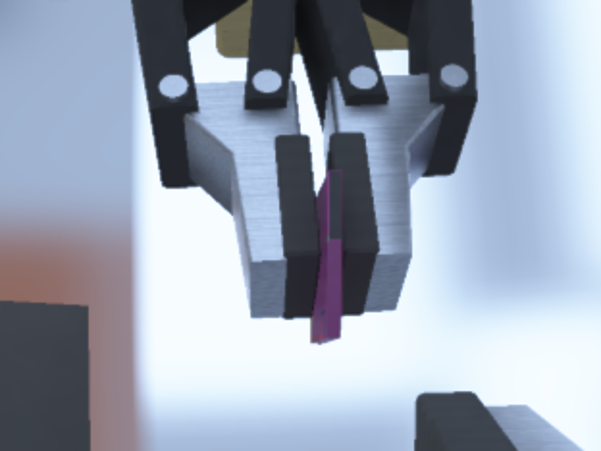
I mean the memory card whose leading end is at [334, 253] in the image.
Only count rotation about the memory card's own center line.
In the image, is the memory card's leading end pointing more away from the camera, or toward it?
toward
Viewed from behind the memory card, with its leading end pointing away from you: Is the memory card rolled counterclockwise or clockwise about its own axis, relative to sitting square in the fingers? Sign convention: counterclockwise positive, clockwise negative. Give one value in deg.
4.0
